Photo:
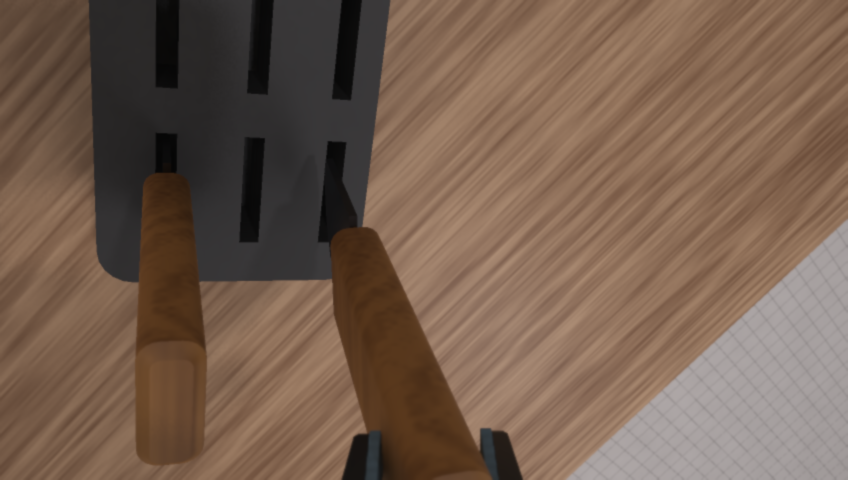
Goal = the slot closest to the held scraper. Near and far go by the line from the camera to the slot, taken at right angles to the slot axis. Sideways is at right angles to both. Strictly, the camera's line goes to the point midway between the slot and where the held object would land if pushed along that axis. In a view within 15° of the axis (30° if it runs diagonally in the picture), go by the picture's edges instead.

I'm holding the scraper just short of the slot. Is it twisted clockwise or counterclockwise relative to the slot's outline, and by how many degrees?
Counterclockwise, 8 degrees.

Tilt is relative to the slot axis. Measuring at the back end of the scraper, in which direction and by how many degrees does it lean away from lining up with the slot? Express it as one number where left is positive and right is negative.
+3°

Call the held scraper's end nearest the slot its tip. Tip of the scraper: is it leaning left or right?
Right.

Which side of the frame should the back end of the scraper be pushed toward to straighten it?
Right

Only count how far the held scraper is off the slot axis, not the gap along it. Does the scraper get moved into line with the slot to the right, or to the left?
right

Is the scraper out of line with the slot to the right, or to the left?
left

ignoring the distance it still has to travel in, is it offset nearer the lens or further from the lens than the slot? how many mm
nearer the lens, 5 mm

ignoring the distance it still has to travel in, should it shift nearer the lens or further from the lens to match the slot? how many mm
further from the lens, 5 mm
